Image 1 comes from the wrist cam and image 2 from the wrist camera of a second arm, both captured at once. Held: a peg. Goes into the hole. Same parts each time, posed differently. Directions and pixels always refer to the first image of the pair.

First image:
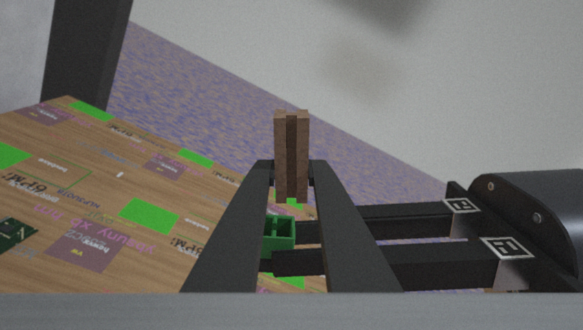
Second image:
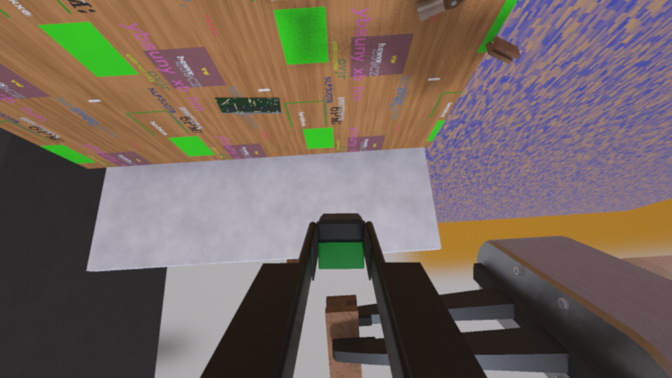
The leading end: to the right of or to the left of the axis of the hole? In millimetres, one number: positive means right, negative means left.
7.9

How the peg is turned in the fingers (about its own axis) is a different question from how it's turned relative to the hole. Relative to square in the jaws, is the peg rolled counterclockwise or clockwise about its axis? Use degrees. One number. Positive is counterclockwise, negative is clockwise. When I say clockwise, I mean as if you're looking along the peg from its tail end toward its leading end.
0

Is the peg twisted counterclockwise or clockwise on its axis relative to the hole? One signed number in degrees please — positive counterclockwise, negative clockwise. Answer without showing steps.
0

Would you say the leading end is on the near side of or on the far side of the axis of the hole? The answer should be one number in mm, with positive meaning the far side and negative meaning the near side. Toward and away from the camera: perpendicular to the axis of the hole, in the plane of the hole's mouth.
0.3

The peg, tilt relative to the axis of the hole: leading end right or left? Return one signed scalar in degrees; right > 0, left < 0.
4

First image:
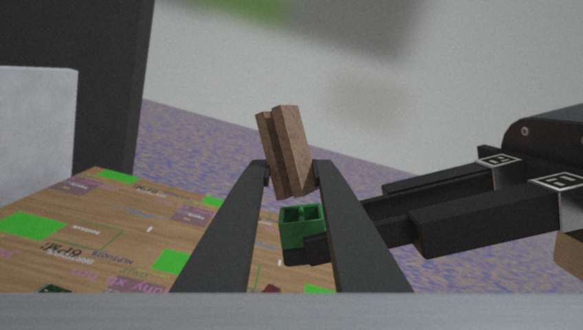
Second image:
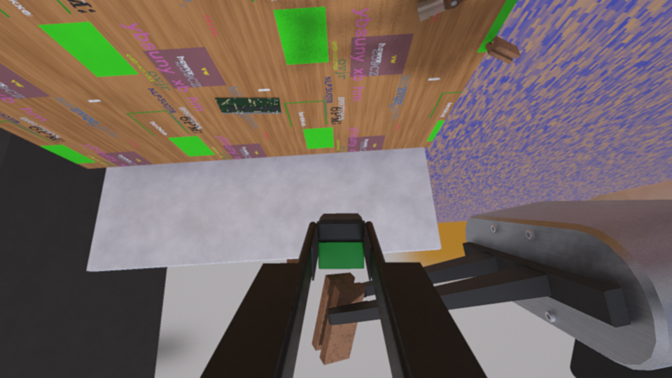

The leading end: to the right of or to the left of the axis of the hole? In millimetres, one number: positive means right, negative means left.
-0.1

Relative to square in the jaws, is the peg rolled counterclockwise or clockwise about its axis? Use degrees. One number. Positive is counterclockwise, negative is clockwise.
-33

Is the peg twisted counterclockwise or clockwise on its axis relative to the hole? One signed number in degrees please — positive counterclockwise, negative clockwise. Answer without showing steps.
-30

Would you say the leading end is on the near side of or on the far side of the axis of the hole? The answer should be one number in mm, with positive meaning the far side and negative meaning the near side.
-2.0

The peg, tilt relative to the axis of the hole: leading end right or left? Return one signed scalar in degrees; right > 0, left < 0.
7
